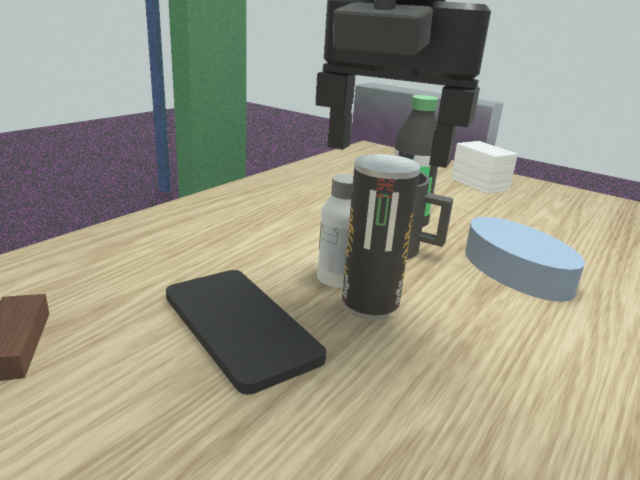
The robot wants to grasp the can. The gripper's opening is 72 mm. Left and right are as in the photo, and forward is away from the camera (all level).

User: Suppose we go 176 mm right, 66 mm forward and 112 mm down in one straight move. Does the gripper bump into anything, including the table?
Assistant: Yes
